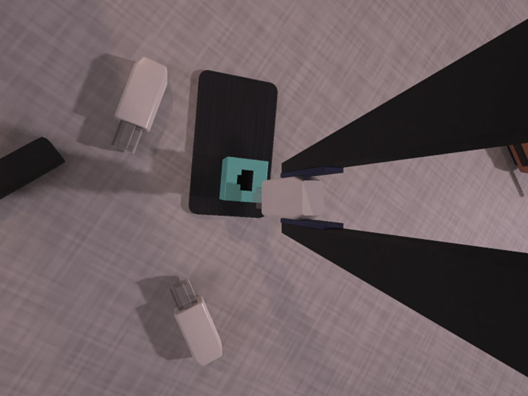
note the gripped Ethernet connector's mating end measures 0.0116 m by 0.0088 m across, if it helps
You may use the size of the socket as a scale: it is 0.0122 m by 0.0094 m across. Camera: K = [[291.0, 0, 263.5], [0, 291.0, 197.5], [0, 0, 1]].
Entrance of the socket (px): (246, 180)
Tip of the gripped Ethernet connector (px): (261, 198)
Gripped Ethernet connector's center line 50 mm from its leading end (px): (309, 198)
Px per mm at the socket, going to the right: 1.7
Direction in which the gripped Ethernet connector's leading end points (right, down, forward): [-0.40, 0.00, 0.91]
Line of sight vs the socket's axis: 13°
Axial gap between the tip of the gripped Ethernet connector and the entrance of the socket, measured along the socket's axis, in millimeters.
Unclear from nearly end-on: probably 0 to 12 mm. A look from the side would settle it.
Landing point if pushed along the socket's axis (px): (257, 197)
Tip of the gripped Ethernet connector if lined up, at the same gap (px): (249, 180)
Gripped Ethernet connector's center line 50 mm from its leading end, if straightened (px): (295, 202)
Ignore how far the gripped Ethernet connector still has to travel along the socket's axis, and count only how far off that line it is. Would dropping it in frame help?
No
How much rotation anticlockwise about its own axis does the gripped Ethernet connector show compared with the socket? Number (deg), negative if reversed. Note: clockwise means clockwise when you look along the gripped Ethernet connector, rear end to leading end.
4
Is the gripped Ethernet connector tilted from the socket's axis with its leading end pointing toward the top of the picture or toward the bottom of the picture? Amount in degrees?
Down, 2°
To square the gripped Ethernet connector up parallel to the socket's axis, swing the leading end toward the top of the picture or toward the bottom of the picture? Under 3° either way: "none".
none
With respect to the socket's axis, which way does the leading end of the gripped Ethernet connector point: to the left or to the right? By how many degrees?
Left, 7°
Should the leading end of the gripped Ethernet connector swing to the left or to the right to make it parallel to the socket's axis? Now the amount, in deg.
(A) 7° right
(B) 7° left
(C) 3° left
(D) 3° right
A
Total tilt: 8°
